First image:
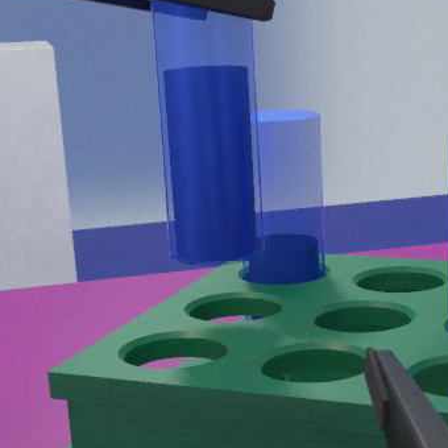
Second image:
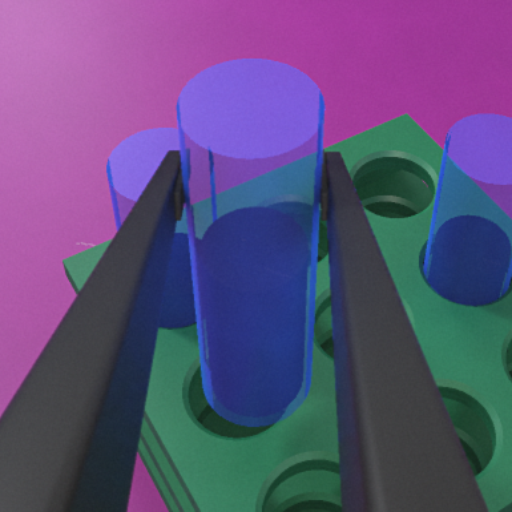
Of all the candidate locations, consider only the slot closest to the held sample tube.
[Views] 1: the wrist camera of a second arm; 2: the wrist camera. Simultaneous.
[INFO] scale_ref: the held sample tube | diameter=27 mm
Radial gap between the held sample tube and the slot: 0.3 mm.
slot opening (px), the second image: [240, 387]
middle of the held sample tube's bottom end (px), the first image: [217, 254]
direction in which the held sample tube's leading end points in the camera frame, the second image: [-0.07, 0.73, 0.68]
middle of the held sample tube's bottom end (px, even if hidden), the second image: [257, 378]

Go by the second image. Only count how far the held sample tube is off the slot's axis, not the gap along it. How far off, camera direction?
9.0 mm too close to the camera.

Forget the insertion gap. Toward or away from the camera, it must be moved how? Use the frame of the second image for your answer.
Away from the camera
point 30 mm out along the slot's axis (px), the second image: [237, 322]
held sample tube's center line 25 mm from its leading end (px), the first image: [211, 167]
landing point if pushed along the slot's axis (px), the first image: [221, 316]
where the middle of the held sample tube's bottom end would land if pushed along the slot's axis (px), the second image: [258, 416]
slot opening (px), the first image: [235, 306]
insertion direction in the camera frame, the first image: [0.04, 0.96, 0.29]
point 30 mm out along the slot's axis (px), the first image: [229, 207]
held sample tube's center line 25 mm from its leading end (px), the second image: [256, 321]

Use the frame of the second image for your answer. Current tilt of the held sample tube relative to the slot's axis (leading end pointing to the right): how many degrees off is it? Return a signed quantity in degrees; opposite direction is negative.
0

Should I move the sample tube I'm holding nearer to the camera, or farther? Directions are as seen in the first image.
I should move it farther.

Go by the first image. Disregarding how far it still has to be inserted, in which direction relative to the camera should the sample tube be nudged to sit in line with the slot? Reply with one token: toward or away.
away

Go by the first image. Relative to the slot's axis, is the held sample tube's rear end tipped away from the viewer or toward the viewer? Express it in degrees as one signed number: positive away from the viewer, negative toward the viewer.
0
